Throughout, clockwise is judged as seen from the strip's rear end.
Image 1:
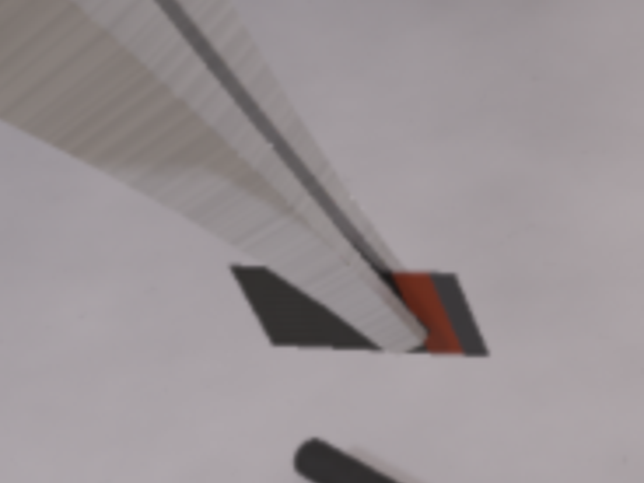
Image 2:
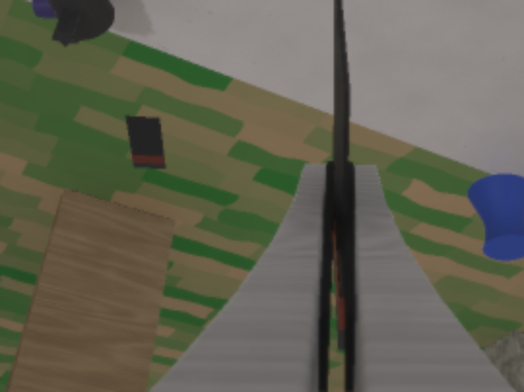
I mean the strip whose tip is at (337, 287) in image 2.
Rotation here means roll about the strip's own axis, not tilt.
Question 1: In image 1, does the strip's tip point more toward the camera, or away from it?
Toward
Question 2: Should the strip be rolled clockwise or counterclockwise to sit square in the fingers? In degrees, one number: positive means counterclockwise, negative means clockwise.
-4.1
